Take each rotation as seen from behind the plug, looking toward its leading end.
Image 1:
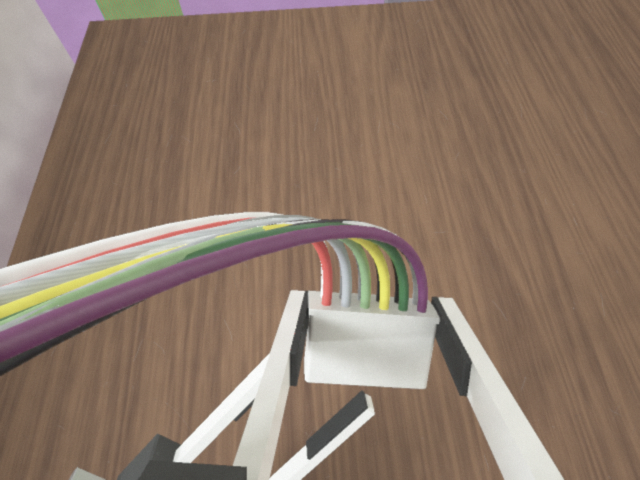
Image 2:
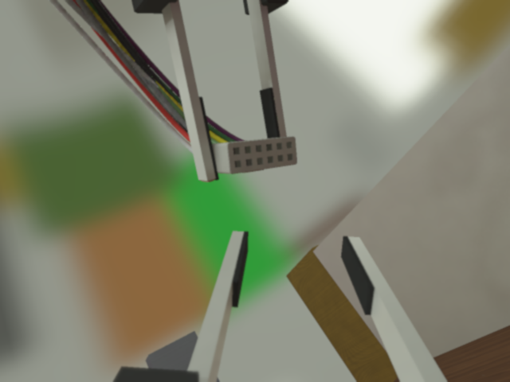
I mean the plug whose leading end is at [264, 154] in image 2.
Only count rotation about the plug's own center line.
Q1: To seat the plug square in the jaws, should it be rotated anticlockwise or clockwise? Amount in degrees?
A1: 6 degrees clockwise
